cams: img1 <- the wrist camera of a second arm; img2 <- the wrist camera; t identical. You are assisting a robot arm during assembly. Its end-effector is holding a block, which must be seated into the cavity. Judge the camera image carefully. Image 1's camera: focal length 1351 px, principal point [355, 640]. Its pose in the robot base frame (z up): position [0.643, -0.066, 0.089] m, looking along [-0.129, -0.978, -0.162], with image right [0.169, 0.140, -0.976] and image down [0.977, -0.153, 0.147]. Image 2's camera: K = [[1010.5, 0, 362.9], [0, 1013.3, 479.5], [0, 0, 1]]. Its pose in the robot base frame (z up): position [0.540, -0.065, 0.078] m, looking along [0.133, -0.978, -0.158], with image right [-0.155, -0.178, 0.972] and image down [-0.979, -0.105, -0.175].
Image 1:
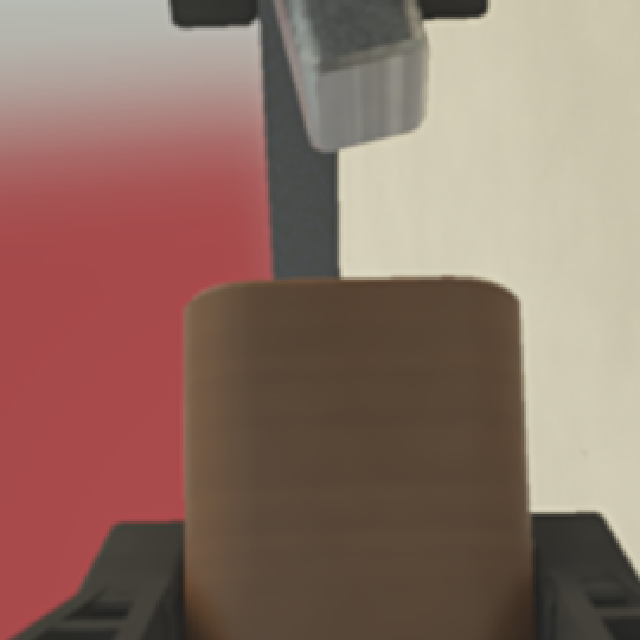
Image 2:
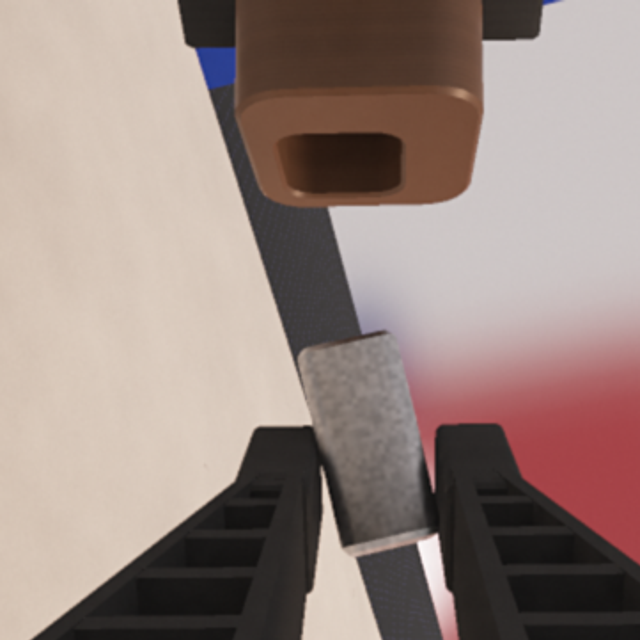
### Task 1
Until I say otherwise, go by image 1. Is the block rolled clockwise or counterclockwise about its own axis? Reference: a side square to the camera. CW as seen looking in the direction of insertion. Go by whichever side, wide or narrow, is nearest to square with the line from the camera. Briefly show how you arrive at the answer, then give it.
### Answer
Across its tip, its midline runs from [317, 117] to [422, 92]
Square to the camera, that would run from [318, 121] to [422, 88]
So it's rolled about 7° counterclockwise
Answer: Counterclockwise
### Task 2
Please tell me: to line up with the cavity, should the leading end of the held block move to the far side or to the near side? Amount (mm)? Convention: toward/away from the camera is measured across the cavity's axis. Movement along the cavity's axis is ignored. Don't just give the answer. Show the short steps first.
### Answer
Image 1: tip at [370, 105], cavity at [382, 360]
Image 2: tip at [346, 352], cavity at [341, 167]
Let g be the gap along the axis, d the offset away from image 1's camera, and s the offset to the right in image 1
s ≈ -0.6 mm
In image 1 it looks 25.1 mm out along the axis: 0.94 g - 0.35 d = 25.1
In image 2 it looks 22.7 mm out along the axis: 0.92 g + 0.4 d + 0.01 s = 22.7
Solving: g = 25.8 mm, d = -2.5 mm
Answer: 2.5 mm to the far side
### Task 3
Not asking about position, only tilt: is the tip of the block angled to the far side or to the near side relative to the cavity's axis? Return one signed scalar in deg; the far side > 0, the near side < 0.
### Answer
0
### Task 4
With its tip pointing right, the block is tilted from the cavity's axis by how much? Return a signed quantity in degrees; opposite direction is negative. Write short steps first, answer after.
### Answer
Tip at [370, 105]
10 mm back along its center line: [346, 16]
If it were straight, that would be at [367, 13]
The difference has a component of 21.6 px left
At about 9.87 px/mm, that's 21.6 / 9.87 = 2.2 mm
Its tail end leans asin(2.2 / 10) = 13° that way, so its tip points right
Answer: +13
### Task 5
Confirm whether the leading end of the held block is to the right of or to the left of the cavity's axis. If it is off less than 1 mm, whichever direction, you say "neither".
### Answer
neither
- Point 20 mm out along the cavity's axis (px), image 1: [377, 172]
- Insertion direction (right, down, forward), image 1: [0.02, 0.99, -0.15]
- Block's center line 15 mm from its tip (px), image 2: [373, 464]
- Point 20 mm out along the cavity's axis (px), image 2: [342, 313]
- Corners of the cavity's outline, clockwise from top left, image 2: [273, 136], [402, 133], [401, 195], [289, 197]
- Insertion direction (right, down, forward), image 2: [-0.01, -0.99, 0.11]
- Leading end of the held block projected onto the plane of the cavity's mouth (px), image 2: [345, 159]
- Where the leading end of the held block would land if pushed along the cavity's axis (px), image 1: [376, 351]
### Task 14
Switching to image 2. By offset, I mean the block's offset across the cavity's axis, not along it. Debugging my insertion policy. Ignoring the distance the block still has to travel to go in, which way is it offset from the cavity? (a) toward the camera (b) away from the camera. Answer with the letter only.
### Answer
a
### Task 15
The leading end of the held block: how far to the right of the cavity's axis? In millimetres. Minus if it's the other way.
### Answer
+0.5
